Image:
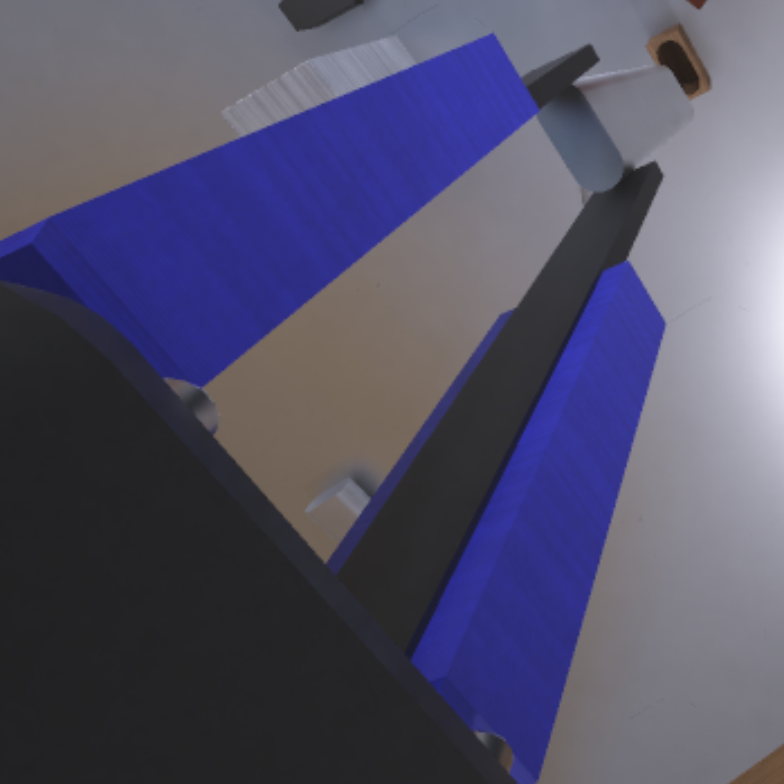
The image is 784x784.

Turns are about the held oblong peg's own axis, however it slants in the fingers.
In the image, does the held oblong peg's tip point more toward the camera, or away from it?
away

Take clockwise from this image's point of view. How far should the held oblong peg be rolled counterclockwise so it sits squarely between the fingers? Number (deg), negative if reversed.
-6
